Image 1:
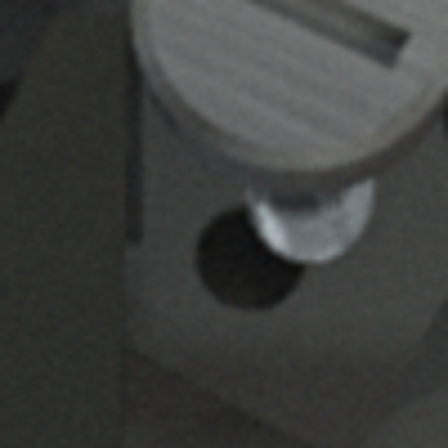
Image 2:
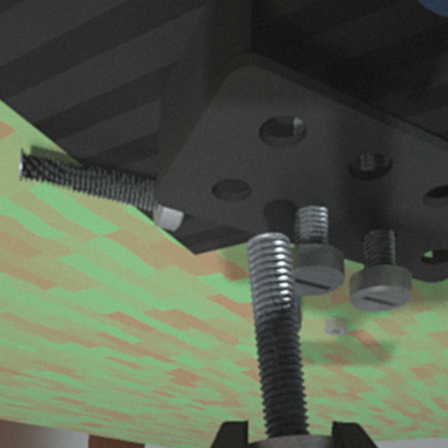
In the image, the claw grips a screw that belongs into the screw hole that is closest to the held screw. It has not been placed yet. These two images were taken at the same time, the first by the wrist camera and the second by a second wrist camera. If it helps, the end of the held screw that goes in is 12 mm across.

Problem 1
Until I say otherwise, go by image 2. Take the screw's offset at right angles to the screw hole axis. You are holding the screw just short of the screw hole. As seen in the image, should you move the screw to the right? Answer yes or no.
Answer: Yes
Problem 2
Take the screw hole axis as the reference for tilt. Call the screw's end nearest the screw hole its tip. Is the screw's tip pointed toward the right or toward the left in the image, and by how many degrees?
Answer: Toward the left, 6°
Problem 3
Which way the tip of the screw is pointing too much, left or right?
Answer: It points too much to the left.
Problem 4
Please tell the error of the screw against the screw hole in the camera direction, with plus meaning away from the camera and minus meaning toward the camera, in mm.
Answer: -0.9 mm
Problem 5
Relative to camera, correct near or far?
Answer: Far
